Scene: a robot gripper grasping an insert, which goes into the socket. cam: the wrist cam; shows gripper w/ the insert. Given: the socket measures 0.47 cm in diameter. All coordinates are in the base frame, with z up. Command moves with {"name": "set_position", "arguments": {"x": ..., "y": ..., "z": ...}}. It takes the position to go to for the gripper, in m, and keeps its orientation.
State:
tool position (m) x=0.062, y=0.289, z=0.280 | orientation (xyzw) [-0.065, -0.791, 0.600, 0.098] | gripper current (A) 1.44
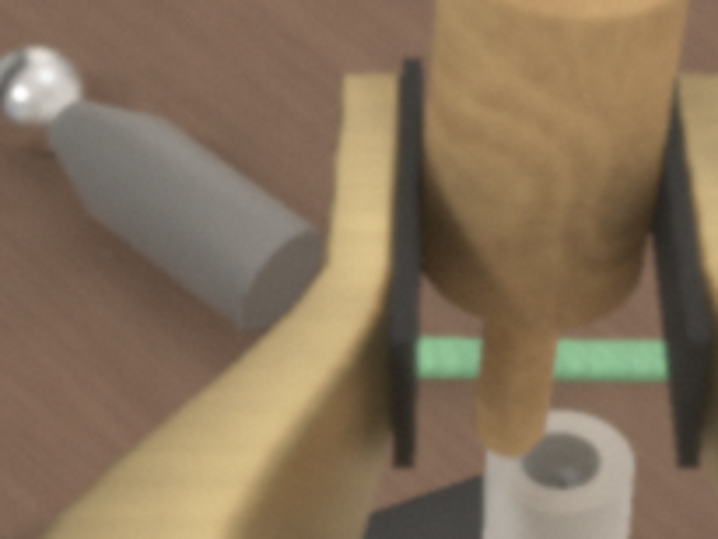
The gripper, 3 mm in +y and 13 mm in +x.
{"name": "set_position", "arguments": {"x": 0.075, "y": 0.292, "z": 0.280}}
